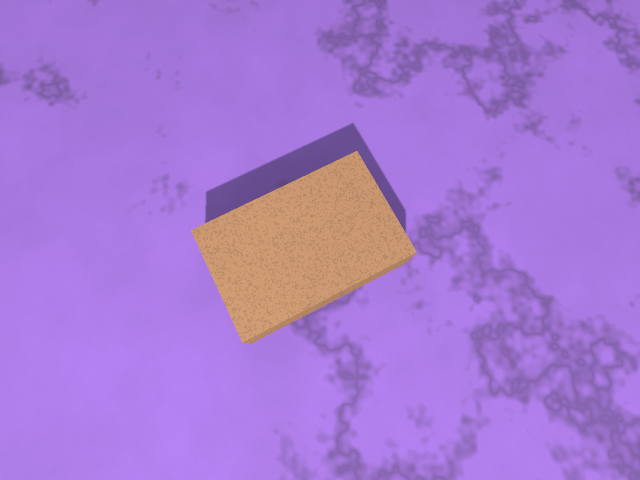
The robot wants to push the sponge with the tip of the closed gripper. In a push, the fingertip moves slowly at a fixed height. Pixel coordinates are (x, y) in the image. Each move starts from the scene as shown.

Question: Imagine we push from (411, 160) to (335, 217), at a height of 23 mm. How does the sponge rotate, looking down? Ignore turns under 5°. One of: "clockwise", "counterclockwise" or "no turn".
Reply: no turn

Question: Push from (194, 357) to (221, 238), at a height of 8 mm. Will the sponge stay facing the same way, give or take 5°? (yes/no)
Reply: no

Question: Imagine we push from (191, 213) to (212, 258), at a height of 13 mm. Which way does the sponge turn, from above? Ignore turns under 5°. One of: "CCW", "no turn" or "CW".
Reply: CCW

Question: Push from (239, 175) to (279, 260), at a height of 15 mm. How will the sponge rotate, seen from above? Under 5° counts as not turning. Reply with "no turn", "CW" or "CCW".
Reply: CCW

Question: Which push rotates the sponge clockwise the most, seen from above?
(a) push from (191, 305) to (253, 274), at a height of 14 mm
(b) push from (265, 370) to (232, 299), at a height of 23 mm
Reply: (b)
